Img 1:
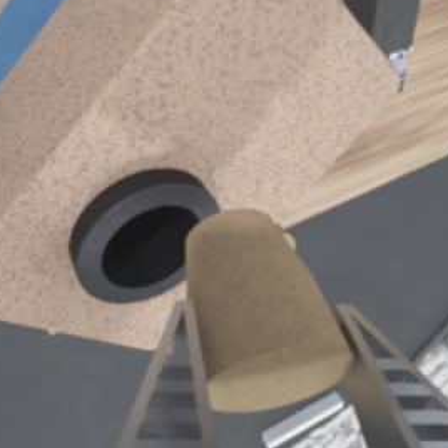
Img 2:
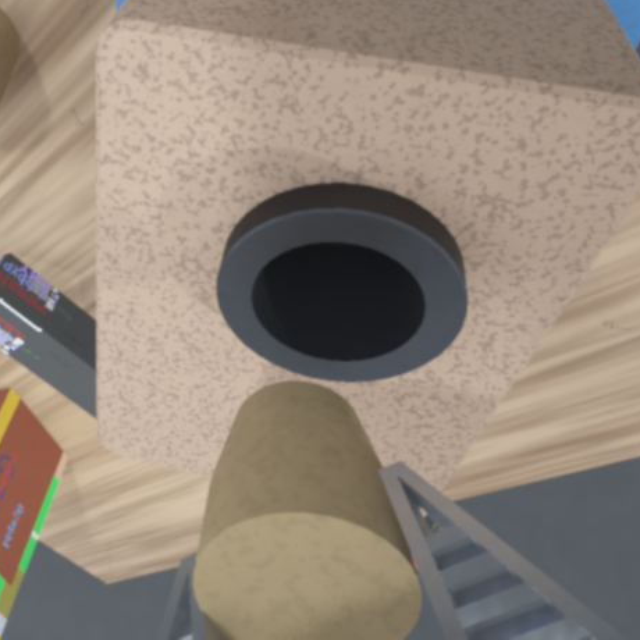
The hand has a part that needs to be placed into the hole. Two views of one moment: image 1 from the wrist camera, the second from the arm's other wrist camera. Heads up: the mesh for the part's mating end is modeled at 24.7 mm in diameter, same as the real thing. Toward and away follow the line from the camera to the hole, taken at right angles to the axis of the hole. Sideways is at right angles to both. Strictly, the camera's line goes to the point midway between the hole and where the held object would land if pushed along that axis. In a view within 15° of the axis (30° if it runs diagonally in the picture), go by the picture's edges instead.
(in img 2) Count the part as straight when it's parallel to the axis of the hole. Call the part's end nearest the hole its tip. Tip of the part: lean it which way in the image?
Right
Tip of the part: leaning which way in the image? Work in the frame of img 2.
Left
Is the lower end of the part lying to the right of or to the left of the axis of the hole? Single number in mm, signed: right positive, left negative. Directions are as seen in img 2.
-4
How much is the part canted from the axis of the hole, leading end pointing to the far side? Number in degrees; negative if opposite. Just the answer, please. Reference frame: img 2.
15
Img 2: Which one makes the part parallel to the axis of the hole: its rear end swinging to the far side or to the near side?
Far side
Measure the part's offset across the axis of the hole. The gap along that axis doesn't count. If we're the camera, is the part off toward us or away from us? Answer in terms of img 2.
away from us
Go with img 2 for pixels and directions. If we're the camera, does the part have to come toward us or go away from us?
toward us
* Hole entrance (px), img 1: (153, 248)
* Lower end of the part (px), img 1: (230, 237)
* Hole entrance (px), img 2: (335, 305)
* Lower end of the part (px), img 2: (296, 431)
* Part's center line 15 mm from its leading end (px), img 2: (299, 506)
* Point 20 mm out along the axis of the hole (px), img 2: (327, 415)
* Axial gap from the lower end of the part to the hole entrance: 12 mm
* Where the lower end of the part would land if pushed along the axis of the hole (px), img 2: (303, 369)
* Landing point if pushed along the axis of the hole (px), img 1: (202, 199)
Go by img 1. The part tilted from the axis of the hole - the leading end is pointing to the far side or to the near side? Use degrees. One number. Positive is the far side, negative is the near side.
-3
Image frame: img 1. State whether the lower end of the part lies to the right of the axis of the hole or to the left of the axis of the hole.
Right
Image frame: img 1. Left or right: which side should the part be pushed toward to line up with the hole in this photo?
left
